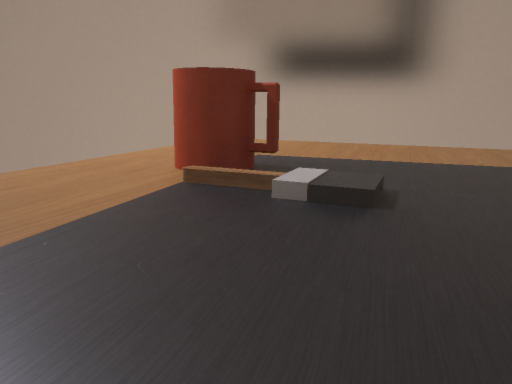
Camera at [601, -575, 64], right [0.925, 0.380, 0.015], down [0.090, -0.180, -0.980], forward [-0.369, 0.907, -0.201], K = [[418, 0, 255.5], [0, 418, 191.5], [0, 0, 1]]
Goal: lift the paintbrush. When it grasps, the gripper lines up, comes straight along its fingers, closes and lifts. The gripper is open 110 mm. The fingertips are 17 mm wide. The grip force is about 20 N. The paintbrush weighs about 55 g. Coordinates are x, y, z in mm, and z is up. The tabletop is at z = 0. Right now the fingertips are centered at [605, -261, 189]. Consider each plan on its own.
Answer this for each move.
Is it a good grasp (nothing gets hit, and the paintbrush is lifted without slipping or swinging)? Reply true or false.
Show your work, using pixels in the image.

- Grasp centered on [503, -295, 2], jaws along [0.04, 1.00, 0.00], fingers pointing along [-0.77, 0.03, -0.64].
Open fingertips: [242, 210] and [300, 182]
Their height above the table: 2 mm
Way in: a finger hits the paintbrush at [331, 172].
Answer: false

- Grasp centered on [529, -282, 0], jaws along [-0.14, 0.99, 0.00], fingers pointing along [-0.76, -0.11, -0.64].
Open fingertips: [307, 215] and [323, 184]
Their height above the table: 0 mm
Way in: a finger hits the table at [339, 184].
Answer: false

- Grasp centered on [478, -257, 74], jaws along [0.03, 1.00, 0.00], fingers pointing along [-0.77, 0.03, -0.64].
Open fingertips: [232, 90] and [288, 95]
Their height above the table: 74 mm
Way in: clear.
Between the pads: nothing. They close 73 mm to the side of it.
Answer: false

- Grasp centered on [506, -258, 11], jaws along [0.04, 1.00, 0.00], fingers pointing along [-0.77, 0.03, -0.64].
Open fingertips: [268, 186] and [315, 166]
Their height above the table: 11 mm
Way in: clear.
The fingers overlap it by 13 mm from their tips.
Width at the pads: 69 mm
Once gripped, the pads press on it head-on.
Weight: about 55 g
Center of mass: [298, 182]
The pads can hold that.
Answer: true

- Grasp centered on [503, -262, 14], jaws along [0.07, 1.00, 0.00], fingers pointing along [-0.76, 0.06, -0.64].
Open fingertips: [260, 182] and [313, 163]
Their height above the table: 14 mm
Way in: clear.
The fingers overlap it by 8 mm from their tips.
Width at the pads: 69 mm
Once gripped, the pads press on it about 5° from head-on.
Weight: about 55 g
Center of mass: [298, 182]
The pads can hold that.
Answer: true

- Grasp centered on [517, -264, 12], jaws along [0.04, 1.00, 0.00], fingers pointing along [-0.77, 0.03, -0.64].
Open fingertips: [281, 187] and [326, 167]
Their height above the table: 12 mm
Way in: clear.
The fingers overlap it by 10 mm from their tips.
Width at the pads: 68 mm
Once gripped, the pads press on it head-on.
Weight: about 55 g
Center of mass: [298, 182]
The pads can hold that.
Answer: true

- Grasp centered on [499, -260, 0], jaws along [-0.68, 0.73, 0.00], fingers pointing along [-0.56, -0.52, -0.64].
Open fingertips: [261, 177] and [319, 203]
Their height above the table: 0 mm
Way in: a finger hits the paintbrush at [357, 185].
Answer: false

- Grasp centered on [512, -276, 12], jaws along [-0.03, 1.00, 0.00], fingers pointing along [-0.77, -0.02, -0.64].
Open fingertips: [273, 190] and [313, 167]
Their height above the table: 12 mm
Way in: clear.
The fingers overlap it by 11 mm from their tips.
Width at the pads: 68 mm
Once gripped, the pads press on it head-on.
Weight: about 55 g
Center of mass: [298, 182]
The pads can hold that.
Answer: true
